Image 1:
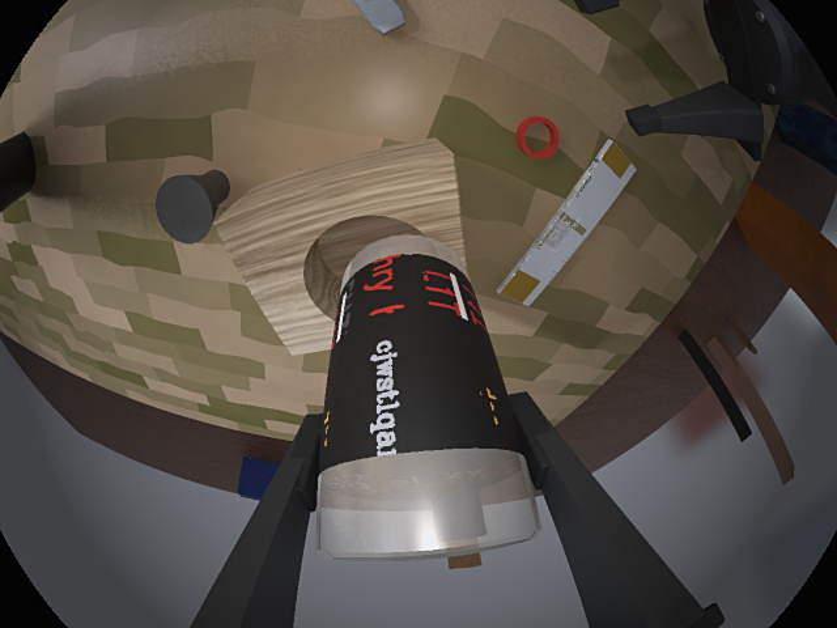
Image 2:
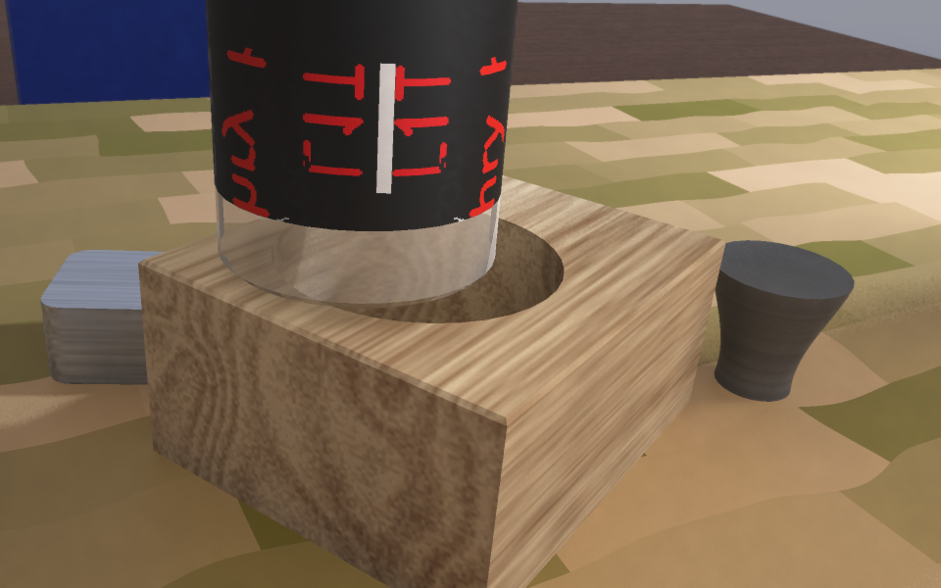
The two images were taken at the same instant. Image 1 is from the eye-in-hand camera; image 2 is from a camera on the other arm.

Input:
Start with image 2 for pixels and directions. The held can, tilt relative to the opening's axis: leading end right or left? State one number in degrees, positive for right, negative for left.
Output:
+1

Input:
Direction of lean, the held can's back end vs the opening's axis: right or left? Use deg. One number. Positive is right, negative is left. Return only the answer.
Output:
-1

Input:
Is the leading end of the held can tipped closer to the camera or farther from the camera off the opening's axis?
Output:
Closer

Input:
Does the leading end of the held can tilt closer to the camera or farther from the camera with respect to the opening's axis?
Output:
Closer

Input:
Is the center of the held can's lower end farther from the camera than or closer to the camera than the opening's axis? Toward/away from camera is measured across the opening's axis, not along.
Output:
Closer

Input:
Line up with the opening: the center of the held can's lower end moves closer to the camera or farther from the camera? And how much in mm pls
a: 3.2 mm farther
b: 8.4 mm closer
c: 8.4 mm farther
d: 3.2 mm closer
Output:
c

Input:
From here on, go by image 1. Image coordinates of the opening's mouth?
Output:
[372, 280]

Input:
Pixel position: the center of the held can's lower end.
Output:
[405, 288]

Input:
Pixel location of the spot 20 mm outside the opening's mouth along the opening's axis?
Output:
[371, 306]

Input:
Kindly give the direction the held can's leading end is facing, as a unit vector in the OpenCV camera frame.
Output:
[-0.08, -0.69, 0.72]

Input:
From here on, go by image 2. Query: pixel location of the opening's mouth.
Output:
[419, 254]

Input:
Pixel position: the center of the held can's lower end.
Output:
[359, 253]

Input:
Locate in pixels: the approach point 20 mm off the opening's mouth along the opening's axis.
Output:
[425, 176]

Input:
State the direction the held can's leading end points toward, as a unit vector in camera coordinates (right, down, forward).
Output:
[-0.07, 0.91, 0.42]

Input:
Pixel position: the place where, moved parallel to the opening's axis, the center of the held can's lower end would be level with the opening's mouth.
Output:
[358, 265]

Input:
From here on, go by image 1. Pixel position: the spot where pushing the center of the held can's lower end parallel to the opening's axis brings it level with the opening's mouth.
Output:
[405, 285]
